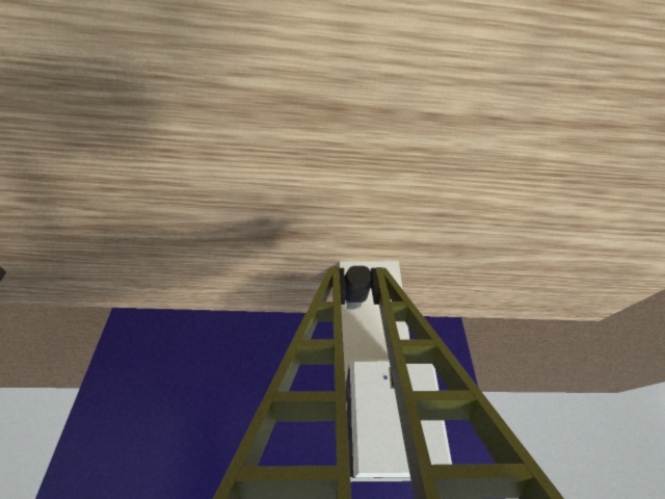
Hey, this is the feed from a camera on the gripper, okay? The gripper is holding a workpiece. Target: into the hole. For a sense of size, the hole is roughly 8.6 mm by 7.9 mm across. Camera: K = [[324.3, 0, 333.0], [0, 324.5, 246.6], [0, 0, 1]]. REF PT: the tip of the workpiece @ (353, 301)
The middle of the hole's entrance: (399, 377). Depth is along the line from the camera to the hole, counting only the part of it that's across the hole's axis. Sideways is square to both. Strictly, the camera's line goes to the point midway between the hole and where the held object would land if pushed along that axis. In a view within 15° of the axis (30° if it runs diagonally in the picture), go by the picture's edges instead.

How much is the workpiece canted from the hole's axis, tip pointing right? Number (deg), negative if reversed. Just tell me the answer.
-3
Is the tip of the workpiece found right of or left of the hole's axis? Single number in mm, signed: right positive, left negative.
-32.9
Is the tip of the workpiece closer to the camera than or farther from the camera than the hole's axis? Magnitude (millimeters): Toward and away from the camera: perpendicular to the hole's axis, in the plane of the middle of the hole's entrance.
21.1 mm farther
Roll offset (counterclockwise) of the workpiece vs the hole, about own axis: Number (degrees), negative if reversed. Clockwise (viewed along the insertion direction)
0
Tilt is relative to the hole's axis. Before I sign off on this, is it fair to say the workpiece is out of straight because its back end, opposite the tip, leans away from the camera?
No
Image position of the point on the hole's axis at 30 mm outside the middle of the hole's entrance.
(411, 361)
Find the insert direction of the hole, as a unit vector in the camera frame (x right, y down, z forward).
[0.00, 0.56, 0.83]
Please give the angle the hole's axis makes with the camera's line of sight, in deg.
16
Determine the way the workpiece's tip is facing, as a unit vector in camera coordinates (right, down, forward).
[-0.02, 0.49, 0.87]
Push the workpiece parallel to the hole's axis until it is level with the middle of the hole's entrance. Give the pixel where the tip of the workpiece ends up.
(351, 316)
